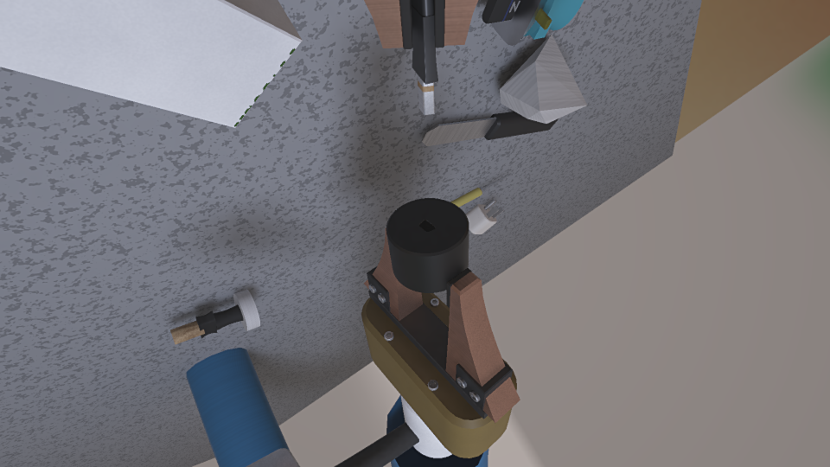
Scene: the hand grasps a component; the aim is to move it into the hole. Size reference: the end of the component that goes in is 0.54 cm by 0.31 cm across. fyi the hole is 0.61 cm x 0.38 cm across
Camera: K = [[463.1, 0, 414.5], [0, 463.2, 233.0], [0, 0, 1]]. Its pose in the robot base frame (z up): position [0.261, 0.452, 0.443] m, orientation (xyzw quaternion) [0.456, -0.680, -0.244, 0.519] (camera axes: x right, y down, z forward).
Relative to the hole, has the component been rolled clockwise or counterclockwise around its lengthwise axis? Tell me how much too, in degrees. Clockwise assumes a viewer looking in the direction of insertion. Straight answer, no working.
18° clockwise
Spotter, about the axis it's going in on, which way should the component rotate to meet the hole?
Counterclockwise
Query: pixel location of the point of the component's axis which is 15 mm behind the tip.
(424, 60)
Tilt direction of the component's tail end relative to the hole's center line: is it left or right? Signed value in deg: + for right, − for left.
1
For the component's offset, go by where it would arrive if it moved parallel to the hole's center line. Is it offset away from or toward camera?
Toward
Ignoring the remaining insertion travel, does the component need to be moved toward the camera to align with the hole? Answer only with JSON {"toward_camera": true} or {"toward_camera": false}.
{"toward_camera": false}
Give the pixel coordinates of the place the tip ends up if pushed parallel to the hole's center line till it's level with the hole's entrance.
(434, 231)
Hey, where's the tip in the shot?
(426, 110)
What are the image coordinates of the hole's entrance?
(426, 226)
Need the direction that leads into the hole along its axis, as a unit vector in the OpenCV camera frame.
[0.07, 0.70, 0.71]
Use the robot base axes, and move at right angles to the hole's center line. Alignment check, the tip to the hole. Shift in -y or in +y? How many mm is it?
1.0 mm +y
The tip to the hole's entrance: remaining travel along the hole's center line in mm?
48.8 mm
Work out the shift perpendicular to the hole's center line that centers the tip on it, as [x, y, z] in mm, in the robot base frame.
[-1.2, 1.0, -3.6]
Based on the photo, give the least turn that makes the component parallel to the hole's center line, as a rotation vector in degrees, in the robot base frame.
[0, 2, 0]
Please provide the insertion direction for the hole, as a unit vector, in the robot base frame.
[-0.92, 0.16, 0.36]
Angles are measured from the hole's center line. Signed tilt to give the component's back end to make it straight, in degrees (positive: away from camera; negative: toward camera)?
+2°
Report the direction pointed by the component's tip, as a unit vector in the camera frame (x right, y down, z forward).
[0.05, 0.68, 0.73]
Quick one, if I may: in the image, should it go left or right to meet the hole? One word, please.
left
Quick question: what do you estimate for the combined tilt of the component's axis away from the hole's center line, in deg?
2
